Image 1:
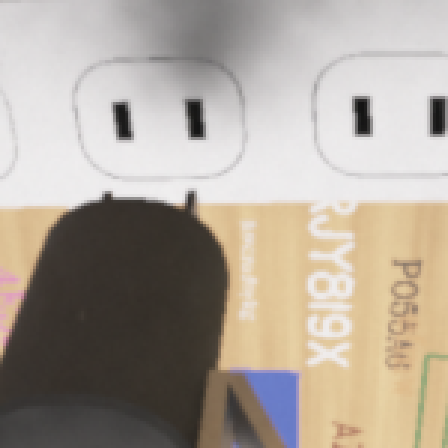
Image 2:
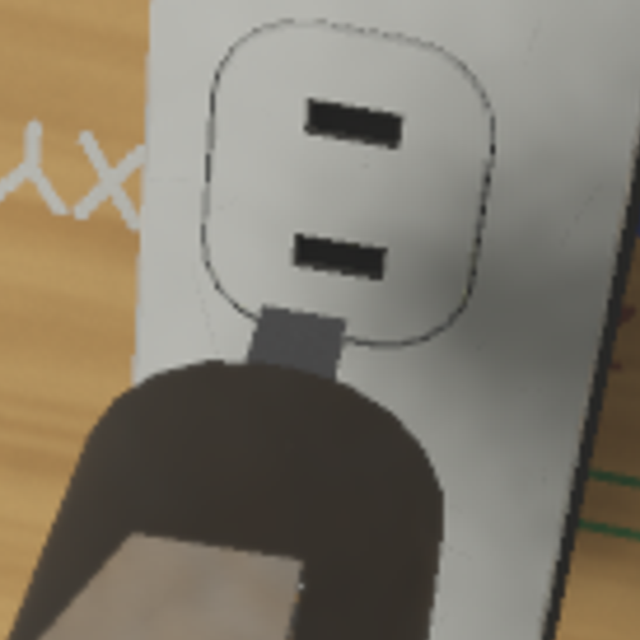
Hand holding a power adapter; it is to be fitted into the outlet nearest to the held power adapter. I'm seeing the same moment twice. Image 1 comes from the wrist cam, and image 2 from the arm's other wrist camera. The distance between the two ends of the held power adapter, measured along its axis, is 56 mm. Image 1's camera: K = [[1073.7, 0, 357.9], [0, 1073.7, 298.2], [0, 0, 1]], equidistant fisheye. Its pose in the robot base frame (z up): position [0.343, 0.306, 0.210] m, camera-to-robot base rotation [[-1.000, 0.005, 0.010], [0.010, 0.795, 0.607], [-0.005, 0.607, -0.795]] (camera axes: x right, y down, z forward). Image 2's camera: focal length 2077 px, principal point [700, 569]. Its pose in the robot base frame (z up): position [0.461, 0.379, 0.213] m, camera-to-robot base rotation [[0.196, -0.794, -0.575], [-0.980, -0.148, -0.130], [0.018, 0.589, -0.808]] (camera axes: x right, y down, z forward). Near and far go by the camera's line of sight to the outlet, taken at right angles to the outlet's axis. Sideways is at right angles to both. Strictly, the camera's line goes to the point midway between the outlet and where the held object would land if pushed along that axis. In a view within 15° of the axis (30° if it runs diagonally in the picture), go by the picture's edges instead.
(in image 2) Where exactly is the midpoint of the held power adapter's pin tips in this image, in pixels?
[296, 389]
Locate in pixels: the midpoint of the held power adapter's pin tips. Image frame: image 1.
[152, 206]
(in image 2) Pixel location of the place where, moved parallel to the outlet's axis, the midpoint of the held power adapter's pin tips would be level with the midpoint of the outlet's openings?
[339, 226]
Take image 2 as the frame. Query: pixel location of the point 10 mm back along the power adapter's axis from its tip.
[276, 463]
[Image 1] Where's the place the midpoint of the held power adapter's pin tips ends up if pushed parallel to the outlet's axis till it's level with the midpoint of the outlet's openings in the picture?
[178, 121]
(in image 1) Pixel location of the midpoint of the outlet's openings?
[159, 120]
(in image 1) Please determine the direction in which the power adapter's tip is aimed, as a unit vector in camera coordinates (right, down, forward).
[-0.02, -0.61, 0.80]
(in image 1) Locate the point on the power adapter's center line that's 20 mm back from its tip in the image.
[131, 286]
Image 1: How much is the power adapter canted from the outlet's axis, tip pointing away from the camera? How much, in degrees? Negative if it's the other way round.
+1
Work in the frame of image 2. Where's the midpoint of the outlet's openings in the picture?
[346, 192]
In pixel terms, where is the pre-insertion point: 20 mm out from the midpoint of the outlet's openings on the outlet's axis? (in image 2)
[315, 305]
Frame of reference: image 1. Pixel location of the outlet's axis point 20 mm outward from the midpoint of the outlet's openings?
[138, 180]
